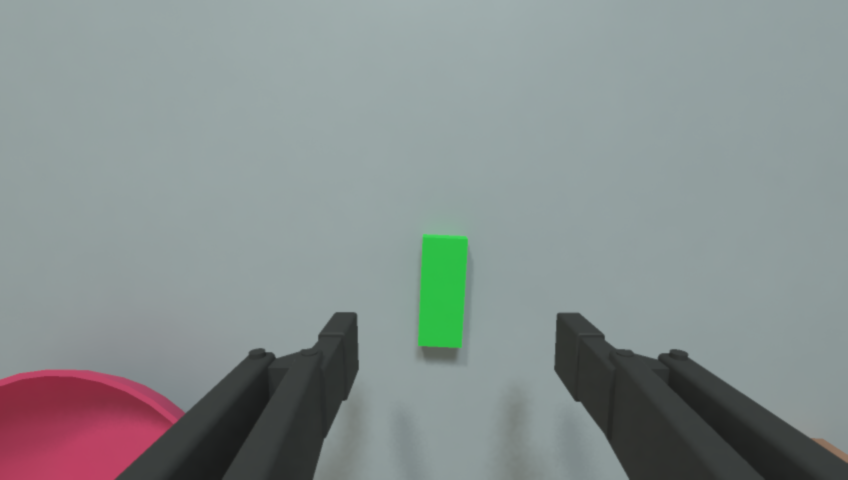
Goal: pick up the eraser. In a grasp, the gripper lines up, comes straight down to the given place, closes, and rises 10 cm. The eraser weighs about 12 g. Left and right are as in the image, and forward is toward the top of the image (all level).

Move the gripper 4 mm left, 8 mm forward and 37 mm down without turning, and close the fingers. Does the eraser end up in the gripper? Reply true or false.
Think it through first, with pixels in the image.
Open fingertips: (363, 295) and (522, 295)
Their height above the table: 18 mm
Way in: clear.
Between the pads: nothing. They close 6 mm short of it.
Answer: false

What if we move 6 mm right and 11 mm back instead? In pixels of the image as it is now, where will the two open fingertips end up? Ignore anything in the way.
(374, 369) and (568, 369)
